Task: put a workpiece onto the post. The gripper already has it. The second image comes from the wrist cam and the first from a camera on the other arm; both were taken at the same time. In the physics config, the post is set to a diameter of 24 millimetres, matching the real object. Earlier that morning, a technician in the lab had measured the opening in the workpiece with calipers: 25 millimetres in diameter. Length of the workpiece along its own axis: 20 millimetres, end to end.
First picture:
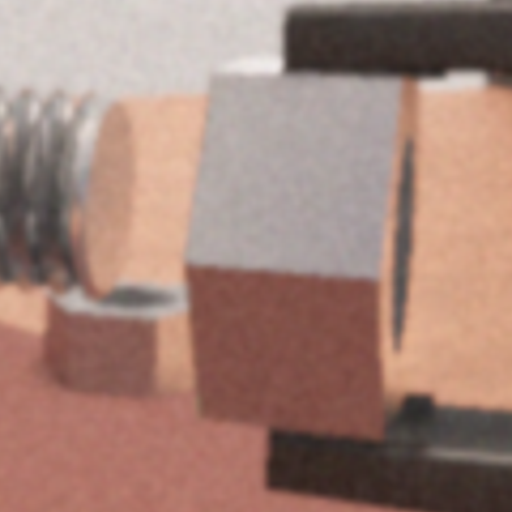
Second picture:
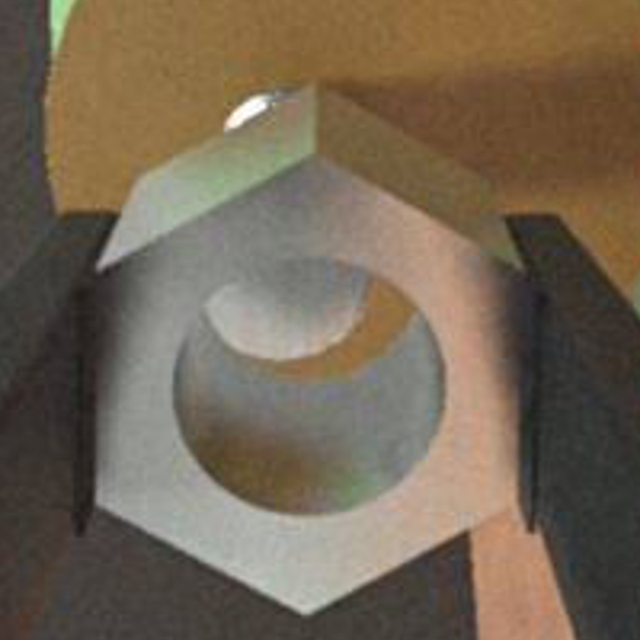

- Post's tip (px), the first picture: (112, 196)
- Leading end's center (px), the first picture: (224, 230)
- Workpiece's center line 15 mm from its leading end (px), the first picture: (355, 240)
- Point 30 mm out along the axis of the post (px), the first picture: (379, 216)
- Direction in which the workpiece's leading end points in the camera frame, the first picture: [-0.96, -0.05, 0.27]
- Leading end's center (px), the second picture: (311, 274)
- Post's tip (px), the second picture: (280, 276)
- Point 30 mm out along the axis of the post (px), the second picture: (266, 441)
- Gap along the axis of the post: 12 mm
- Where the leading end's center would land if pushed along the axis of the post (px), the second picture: (312, 225)
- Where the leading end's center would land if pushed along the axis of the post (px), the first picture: (125, 222)
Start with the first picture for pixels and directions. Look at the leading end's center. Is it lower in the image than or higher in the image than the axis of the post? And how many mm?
3 mm lower
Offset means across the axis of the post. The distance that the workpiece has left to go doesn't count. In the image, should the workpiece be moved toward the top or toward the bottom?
Top
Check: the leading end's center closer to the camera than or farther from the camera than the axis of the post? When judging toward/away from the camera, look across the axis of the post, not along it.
Farther
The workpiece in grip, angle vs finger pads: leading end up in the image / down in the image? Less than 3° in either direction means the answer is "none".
none
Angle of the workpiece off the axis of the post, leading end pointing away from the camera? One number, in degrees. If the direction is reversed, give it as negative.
0
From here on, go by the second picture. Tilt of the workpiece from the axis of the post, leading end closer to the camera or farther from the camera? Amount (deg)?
0°
